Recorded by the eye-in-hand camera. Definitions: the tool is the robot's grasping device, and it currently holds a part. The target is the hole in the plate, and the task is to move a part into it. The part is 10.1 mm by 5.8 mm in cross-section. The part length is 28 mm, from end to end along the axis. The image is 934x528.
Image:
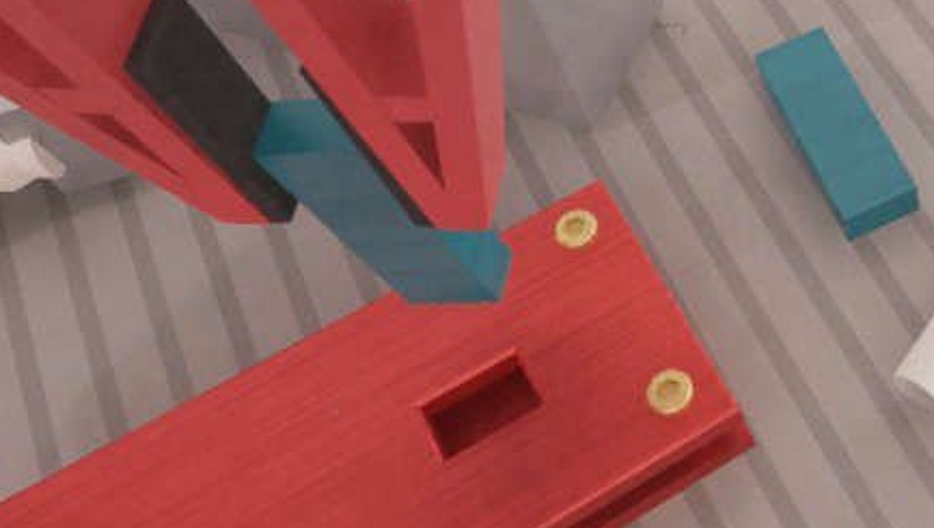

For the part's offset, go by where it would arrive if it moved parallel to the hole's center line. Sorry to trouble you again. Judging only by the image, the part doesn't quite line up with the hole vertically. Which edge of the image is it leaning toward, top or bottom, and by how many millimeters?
Top, 9.2 mm

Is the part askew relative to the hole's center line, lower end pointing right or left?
Right

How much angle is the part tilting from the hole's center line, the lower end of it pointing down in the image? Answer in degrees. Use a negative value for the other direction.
2

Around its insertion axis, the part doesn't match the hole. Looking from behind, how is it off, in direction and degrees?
Clockwise by 35°

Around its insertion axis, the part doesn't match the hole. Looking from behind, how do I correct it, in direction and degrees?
Counter-clockwise by 35°

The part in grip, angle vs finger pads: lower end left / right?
Right
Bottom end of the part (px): (461, 279)
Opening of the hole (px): (478, 404)
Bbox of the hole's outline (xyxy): [417, 351, 540, 459]
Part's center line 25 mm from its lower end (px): (336, 147)
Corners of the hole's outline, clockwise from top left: (417, 405), (513, 351), (540, 402), (442, 459)
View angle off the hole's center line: 29°
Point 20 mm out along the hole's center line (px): (409, 330)

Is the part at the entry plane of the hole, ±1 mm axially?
No
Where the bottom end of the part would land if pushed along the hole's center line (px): (499, 326)
